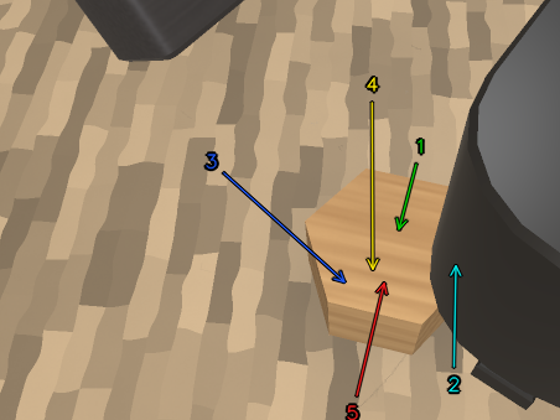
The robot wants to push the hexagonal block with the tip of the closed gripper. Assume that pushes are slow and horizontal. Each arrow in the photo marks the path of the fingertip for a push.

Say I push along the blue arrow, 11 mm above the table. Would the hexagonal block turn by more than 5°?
Yes.
